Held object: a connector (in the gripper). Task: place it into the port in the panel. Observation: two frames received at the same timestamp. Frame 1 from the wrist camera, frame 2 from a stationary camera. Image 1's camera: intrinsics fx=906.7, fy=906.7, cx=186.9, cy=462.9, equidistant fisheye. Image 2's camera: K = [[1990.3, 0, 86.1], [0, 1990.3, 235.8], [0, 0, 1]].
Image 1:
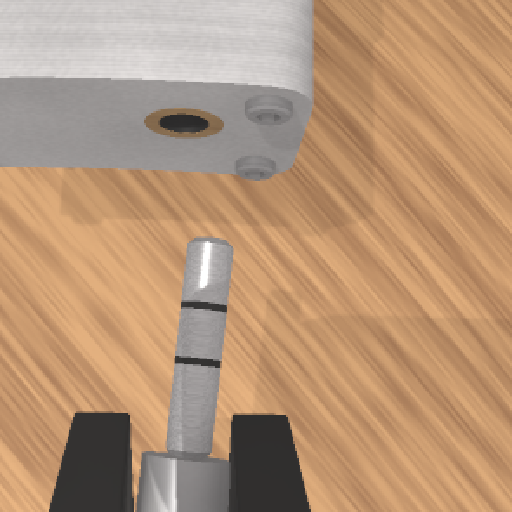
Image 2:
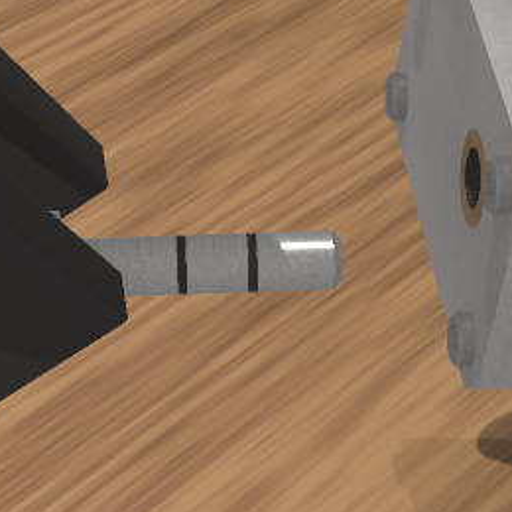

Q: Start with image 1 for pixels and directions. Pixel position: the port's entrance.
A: [184, 123]
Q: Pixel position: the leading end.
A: [211, 239]
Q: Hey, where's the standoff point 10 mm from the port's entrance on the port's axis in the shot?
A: [180, 193]
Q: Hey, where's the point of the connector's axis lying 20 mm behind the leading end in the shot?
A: [195, 384]
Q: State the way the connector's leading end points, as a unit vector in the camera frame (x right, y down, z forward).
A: [0.11, -0.99, -0.08]
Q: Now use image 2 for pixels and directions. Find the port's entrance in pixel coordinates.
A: [472, 178]
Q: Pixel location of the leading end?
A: [340, 259]
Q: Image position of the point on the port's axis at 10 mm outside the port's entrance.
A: [380, 177]
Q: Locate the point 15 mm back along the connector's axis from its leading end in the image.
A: [200, 264]
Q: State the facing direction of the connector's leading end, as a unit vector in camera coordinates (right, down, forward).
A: [1.00, -0.03, -0.04]
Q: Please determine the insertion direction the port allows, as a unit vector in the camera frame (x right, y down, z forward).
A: [1.00, 0.00, 0.07]
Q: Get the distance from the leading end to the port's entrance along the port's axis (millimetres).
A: 13.9
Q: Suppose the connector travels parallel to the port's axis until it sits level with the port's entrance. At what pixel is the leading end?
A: [468, 260]
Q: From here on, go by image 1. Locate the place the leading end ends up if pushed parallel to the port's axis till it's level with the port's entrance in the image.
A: [215, 146]
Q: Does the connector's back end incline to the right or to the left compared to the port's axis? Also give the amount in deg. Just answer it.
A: 3 degrees left
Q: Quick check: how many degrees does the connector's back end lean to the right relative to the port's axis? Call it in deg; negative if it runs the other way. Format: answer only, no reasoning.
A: -3
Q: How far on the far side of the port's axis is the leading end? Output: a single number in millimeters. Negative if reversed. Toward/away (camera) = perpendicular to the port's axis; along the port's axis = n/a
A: 7.8
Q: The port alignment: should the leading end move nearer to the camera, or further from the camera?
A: Nearer
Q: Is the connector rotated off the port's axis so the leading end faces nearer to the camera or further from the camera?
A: Nearer
